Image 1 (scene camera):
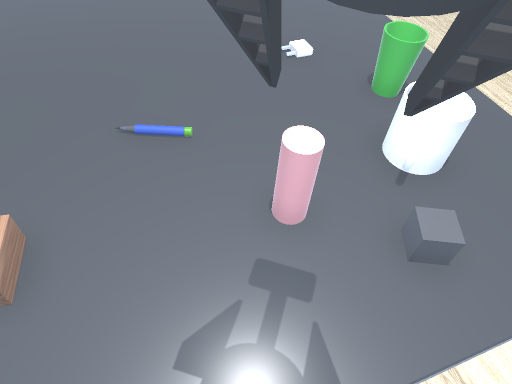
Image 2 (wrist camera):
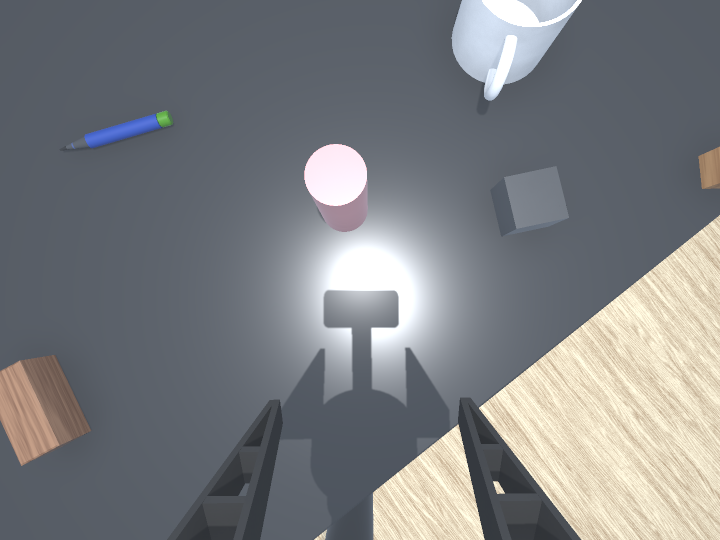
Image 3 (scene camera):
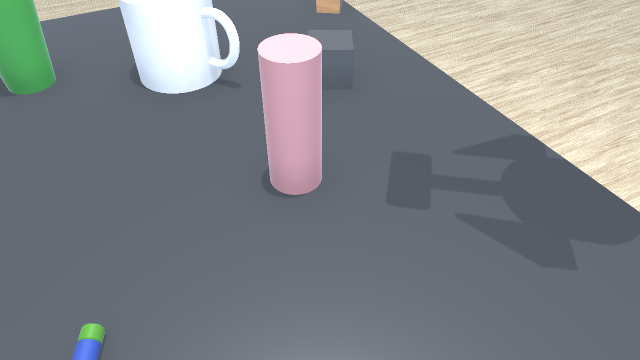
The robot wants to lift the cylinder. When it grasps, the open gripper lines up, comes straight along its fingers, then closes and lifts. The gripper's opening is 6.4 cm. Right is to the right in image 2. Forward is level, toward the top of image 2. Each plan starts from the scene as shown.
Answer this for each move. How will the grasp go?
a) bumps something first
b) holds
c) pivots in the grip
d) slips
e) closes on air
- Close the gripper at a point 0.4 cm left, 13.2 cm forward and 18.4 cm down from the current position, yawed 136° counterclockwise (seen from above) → d
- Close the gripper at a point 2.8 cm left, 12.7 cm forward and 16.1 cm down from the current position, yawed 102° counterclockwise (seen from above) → b
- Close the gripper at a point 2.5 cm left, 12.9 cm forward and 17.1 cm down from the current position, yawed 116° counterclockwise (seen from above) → b
